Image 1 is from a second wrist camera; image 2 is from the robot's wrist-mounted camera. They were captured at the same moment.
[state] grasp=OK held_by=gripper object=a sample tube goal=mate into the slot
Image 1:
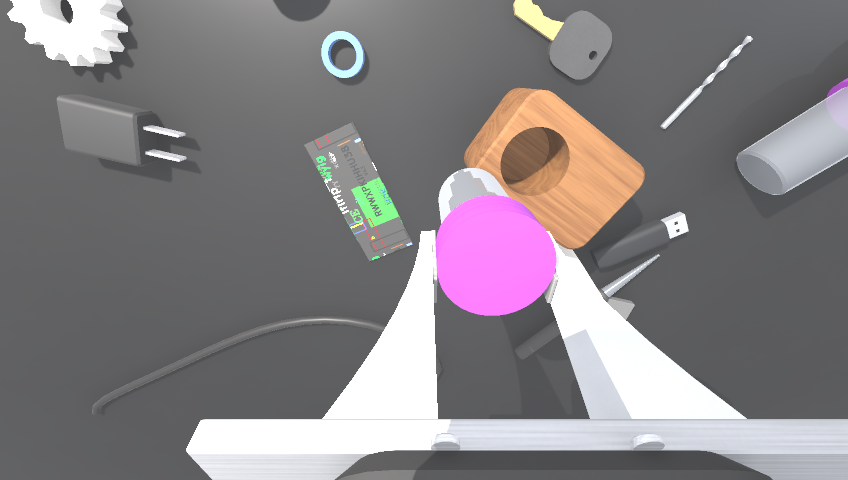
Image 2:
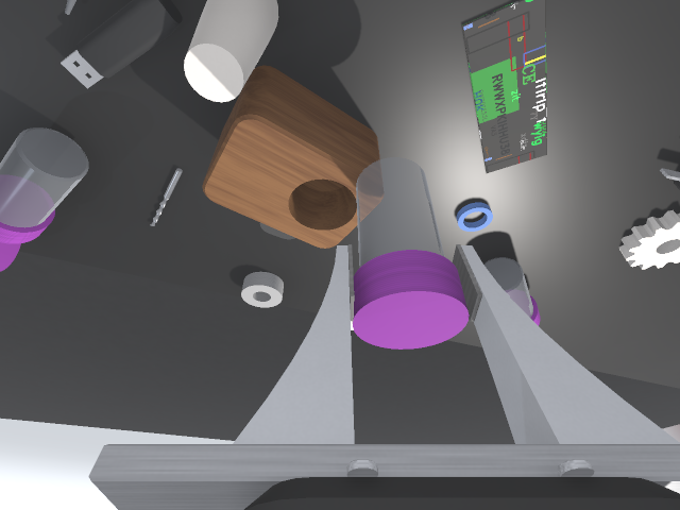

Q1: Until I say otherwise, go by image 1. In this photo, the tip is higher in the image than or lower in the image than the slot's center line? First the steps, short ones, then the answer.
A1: Tip at (469, 198), slot at (534, 162)
Gap along the axis ≈ 3.9 mm
Pushed straight in, it lands at (468, 196)
Its miss has a component of 33.4 px toward the bottom of the picture
Scale that way ≈ 2.19 px/mm
Offset = 33.4 / 2.19 = 15.3 mm
So: lower

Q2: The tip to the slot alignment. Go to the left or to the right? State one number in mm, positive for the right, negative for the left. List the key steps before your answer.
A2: Tip at (469, 198), slot at (534, 162)
Gap along the axis ≈ 3.9 mm
Pushed straight in, it lands at (468, 196)
Its miss has a component of 62.8 px to the left
Scale that way ≈ 2.23 px/mm
Offset = 62.8 / 2.23 = 28.2 mm
So: 28.2
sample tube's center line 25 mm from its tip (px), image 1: (477, 218)
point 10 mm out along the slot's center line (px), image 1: (541, 167)
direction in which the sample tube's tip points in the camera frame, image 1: [0.00, -0.41, 0.91]
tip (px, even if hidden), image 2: (390, 185)
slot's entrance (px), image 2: (322, 206)
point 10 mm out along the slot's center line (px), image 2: (322, 222)
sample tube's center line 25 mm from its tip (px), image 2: (396, 229)
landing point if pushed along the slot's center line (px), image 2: (390, 179)

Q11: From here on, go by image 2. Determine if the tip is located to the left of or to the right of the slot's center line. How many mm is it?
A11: right, 29.1 mm

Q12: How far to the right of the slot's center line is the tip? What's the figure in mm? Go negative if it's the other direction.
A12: 29.1

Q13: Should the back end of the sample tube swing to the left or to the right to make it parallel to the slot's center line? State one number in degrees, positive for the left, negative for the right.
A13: 0
